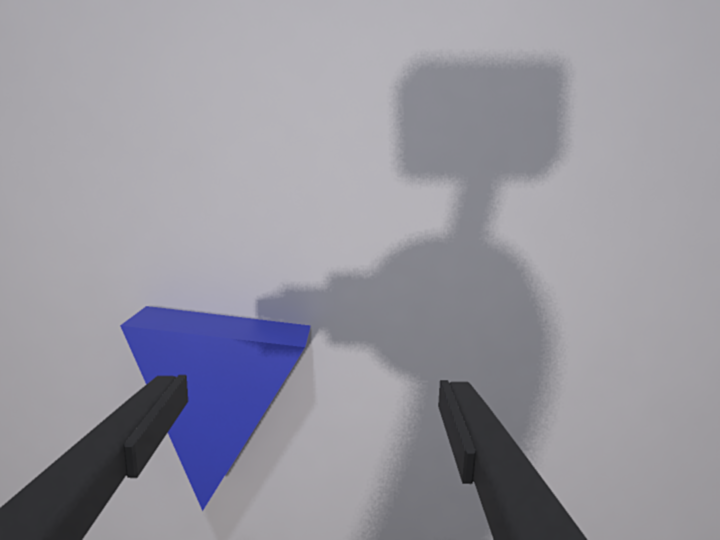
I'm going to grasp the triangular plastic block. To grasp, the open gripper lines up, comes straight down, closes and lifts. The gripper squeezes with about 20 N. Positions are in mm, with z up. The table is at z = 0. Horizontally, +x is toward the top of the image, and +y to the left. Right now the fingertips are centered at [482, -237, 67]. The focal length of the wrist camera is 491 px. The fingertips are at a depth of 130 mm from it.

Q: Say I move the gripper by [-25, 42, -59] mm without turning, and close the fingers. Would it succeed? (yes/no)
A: yes
